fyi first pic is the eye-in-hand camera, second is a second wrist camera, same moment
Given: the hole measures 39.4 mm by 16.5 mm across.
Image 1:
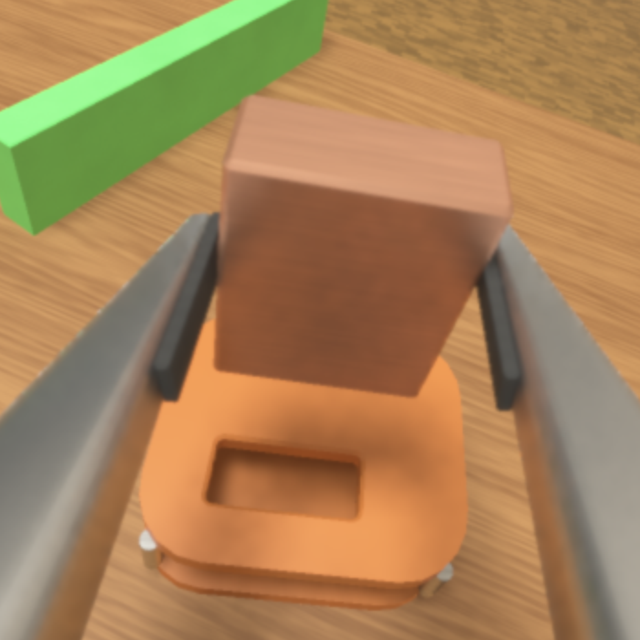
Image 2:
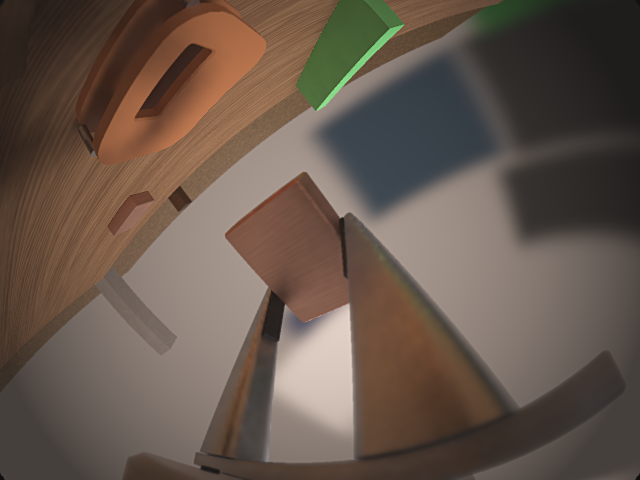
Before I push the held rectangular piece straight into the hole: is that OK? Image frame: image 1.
Yes. It's lined up and straight, so guide it straight in.
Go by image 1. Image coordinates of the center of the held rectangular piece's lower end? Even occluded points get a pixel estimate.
(320, 350)
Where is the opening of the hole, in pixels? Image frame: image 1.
(286, 476)
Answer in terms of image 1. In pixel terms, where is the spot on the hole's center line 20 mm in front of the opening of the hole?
(295, 444)
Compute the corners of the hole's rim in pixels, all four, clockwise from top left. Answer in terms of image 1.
(217, 436), (362, 454), (359, 518), (203, 501)
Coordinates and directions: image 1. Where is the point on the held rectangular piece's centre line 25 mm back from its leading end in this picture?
(342, 271)
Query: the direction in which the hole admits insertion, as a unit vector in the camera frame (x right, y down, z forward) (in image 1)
[-0.20, 0.69, 0.69]
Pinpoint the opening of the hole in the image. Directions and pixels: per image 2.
(172, 84)
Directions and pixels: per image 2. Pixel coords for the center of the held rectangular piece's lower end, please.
(262, 202)
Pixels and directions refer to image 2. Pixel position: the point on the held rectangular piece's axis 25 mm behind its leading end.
(302, 252)
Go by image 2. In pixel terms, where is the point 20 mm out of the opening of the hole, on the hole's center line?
(196, 117)
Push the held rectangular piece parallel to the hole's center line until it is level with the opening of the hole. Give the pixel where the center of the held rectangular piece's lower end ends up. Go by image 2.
(172, 84)
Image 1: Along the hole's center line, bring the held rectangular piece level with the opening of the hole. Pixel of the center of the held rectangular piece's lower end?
(286, 476)
